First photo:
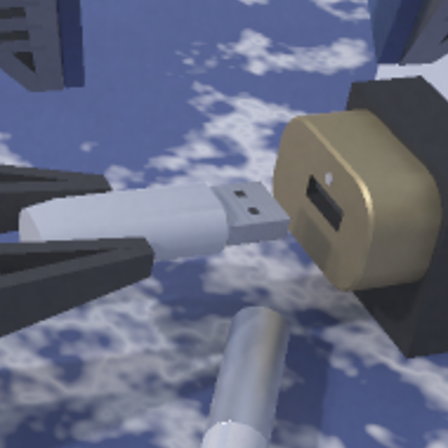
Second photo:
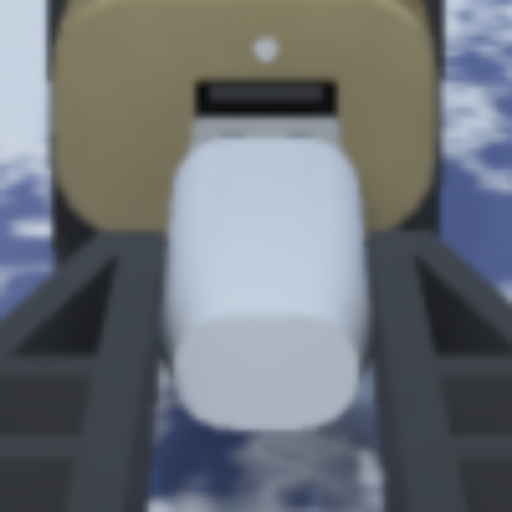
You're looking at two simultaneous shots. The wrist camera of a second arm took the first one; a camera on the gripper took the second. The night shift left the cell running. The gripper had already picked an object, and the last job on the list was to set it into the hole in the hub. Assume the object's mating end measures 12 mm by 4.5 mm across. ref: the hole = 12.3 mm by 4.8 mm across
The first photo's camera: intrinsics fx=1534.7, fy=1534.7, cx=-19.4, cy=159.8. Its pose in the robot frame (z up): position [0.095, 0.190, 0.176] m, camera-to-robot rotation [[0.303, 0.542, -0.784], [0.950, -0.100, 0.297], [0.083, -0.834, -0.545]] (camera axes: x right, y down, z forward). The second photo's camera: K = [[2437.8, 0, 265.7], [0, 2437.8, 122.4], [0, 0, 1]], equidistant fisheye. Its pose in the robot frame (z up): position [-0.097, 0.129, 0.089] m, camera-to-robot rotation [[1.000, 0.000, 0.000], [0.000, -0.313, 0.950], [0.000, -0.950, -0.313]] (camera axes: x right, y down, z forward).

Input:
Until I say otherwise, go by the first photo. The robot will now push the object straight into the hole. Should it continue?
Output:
Yes. It's lined up and straight, so slide it straight in.
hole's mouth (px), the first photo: [324, 203]
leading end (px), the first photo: [273, 209]
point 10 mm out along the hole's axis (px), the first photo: [274, 209]
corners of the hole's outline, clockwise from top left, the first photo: [310, 173], [343, 211], [338, 233], [305, 194]
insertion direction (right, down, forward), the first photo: [0.95, -0.10, 0.30]
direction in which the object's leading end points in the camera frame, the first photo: [0.95, -0.10, 0.30]
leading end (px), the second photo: [266, 144]
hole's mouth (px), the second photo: [266, 106]
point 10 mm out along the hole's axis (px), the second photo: [266, 143]
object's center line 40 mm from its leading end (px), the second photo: [266, 338]
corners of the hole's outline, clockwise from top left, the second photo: [194, 79], [337, 79], [337, 132], [195, 132]
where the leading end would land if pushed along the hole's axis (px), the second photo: [266, 106]
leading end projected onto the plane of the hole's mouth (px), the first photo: [324, 203]
